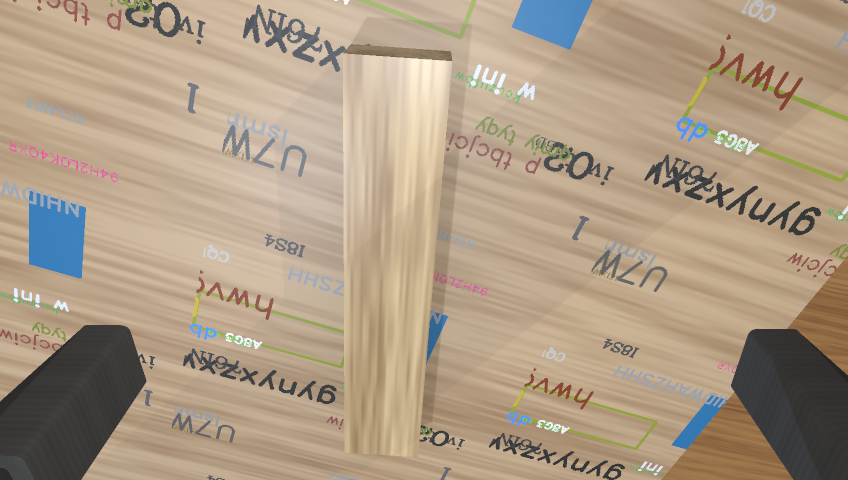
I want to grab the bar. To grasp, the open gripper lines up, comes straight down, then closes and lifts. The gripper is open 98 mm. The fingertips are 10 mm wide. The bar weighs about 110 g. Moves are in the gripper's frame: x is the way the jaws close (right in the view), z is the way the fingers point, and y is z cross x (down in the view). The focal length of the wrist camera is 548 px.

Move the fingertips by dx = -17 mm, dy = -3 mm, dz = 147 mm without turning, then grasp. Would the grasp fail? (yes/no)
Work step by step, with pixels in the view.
Open fingertips: (270, 106) and (516, 106)
Their height above the table: 12 mm
Way in: clear.
The fingers overlap it by 10 mm from their tips.
Width at the pads: 40 mm
Once gripped, the pads press on it head-on.
Weight: about 110 g
Center of mass: (389, 282), 84 mm horizontally from the middle of where it's gripped
The pads can hold that.
Answer: no
